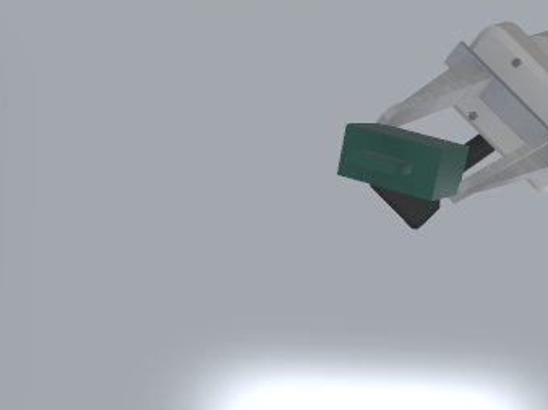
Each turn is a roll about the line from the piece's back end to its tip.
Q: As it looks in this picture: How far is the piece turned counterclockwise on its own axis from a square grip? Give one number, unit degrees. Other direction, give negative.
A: 30
